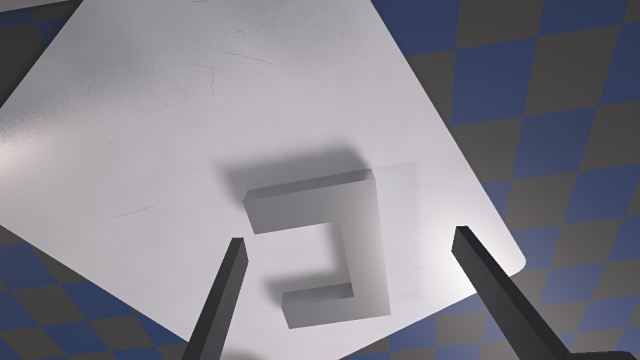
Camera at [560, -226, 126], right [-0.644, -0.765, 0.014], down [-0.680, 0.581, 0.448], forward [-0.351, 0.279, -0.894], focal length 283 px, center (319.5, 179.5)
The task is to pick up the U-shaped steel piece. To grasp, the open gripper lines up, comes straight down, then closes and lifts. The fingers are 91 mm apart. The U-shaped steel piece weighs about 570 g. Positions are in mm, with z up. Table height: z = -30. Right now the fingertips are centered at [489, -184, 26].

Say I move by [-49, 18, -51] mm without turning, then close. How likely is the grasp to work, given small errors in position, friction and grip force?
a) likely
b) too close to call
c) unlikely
a
